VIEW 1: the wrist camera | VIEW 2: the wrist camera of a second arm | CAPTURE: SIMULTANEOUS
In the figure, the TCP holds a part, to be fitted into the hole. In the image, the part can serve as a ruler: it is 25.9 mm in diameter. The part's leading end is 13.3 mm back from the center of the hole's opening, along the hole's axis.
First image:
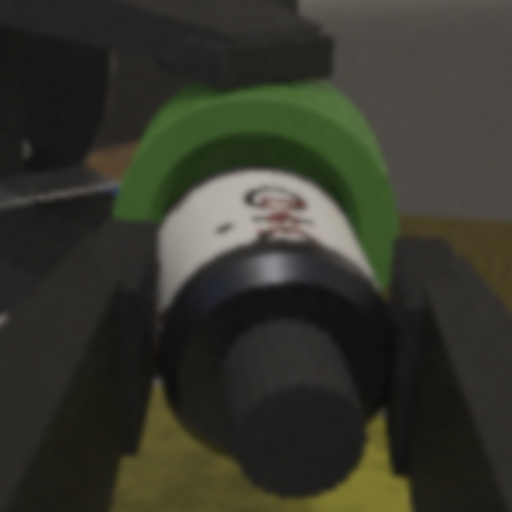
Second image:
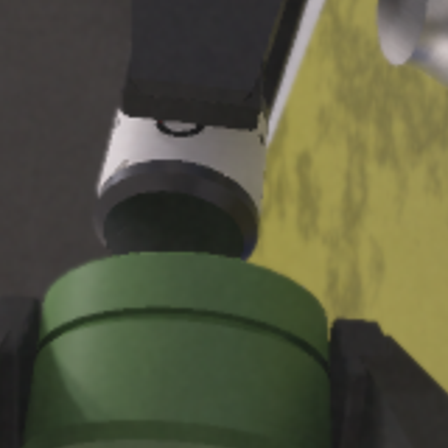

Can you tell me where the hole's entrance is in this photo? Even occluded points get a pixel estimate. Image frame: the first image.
[254, 234]

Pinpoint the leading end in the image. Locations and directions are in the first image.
[250, 252]

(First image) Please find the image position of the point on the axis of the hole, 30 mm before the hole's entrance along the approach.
[245, 323]

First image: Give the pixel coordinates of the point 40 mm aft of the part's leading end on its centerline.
[298, 433]

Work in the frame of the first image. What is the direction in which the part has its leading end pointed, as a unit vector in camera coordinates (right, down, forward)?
[-0.06, -0.33, 0.94]

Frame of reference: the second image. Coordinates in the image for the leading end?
[172, 239]

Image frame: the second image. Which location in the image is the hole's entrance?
[183, 319]

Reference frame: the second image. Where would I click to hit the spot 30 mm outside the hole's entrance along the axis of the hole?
[193, 152]

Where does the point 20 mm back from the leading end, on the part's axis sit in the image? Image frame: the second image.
[188, 148]

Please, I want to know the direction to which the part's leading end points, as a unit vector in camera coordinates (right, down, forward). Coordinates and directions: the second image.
[-0.17, 0.75, -0.64]

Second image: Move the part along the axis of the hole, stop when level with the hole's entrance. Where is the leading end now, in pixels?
[167, 317]

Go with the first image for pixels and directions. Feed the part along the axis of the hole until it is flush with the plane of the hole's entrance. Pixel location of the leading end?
[253, 218]

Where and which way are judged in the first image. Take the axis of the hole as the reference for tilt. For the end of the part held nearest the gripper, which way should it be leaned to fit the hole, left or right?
left

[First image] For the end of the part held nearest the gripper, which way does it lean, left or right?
right

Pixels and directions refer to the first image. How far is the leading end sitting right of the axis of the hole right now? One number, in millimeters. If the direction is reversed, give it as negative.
-0.3

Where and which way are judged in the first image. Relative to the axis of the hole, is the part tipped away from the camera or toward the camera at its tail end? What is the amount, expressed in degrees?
Away, 4 degrees

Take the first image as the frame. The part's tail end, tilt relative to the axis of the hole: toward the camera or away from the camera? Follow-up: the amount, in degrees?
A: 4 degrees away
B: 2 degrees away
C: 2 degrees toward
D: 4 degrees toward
A

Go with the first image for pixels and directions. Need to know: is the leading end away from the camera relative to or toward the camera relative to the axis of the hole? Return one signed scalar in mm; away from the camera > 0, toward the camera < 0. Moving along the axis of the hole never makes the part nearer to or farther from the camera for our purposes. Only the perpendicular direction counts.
-2.4

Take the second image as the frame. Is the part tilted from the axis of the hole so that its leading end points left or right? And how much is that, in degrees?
Left, 4 degrees

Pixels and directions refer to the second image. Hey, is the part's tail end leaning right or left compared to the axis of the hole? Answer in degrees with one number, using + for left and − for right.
-4
